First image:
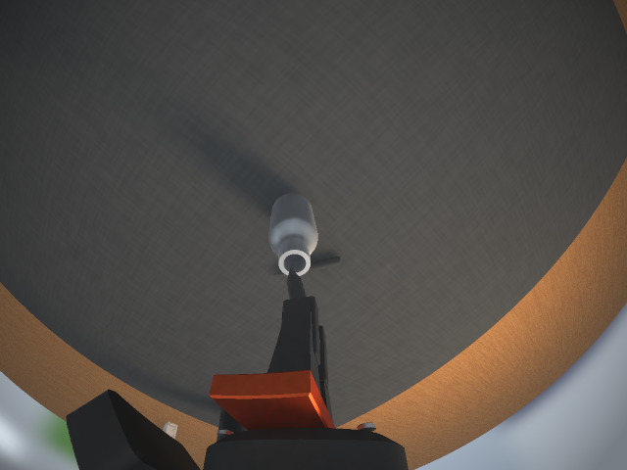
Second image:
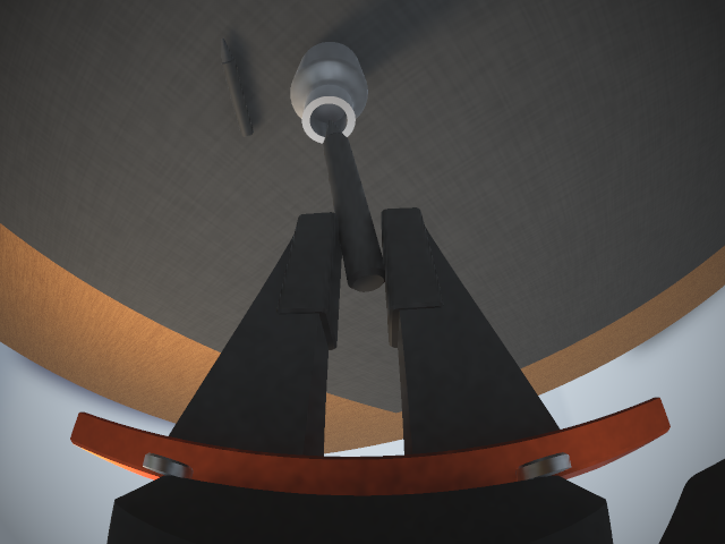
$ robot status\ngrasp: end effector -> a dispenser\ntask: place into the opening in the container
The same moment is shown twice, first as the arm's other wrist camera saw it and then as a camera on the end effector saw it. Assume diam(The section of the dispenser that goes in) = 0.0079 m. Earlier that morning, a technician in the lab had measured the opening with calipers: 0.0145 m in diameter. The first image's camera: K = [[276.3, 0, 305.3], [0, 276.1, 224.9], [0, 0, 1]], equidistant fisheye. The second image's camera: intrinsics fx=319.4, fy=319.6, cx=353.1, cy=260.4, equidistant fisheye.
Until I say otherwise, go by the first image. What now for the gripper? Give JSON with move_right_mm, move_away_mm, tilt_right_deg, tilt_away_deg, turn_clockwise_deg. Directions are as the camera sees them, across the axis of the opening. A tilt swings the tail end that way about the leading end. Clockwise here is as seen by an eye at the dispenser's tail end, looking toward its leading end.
{"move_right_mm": 2.4, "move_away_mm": 0.5, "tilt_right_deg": -5, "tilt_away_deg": 7, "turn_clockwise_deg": 0}
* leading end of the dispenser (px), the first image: [291, 269]
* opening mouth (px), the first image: [294, 263]
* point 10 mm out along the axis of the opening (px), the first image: [295, 272]
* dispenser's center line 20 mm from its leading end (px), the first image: [294, 284]
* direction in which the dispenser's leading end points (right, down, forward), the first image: [-0.15, -0.30, 0.94]
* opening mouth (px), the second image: [328, 120]
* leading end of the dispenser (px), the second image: [330, 121]
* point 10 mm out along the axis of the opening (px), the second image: [328, 131]
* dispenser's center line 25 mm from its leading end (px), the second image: [339, 160]
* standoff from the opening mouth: 7 mm
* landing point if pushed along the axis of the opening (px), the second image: [330, 115]
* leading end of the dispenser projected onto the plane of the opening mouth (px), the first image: [290, 263]

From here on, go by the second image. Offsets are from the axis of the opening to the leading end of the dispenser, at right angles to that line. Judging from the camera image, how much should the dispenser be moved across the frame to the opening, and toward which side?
1 mm toward the left

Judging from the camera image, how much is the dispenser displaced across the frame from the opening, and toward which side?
1 mm toward the right

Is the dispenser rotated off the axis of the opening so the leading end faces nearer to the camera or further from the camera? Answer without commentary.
nearer
